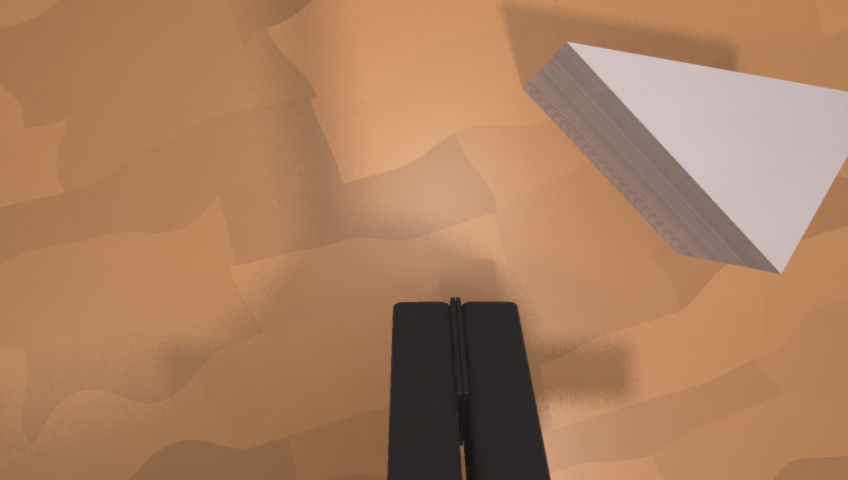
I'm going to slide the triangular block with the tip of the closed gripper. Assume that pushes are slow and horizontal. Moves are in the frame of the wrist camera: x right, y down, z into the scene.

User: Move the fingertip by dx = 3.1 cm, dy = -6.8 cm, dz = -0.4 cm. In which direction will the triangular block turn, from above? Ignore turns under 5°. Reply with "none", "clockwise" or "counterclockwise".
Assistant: clockwise
